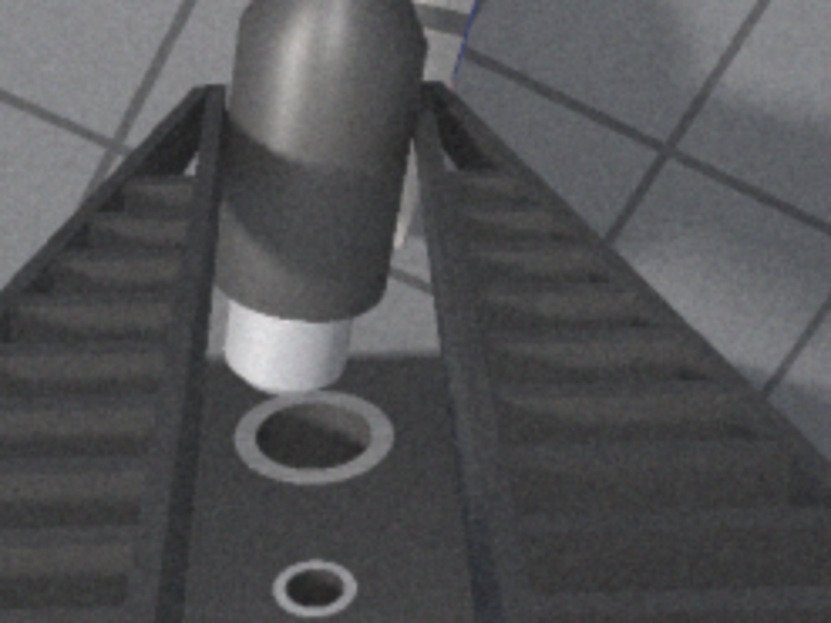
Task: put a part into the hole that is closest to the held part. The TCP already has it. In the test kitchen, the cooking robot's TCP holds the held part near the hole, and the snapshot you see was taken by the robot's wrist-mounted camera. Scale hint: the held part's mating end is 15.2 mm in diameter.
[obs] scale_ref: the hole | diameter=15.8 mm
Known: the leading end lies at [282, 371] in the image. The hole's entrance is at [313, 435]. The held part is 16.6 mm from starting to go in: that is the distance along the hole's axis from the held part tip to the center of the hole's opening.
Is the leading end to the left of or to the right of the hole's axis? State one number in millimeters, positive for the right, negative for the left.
-4

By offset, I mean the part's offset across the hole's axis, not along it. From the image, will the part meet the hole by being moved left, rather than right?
No

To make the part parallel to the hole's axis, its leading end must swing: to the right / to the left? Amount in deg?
Right, 8.8°

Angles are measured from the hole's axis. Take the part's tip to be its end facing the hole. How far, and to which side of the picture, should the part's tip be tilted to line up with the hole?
8.8° to the right

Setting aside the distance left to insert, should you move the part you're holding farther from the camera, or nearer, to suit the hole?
Farther

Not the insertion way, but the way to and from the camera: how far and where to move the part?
10 mm farther from the camera
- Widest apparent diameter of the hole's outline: 117 px
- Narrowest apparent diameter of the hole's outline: 67 px
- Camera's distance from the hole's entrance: 23.0 cm
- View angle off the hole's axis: 55.5°
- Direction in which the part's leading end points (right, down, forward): [-0.15, 0.91, 0.38]
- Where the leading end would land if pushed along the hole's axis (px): [286, 481]
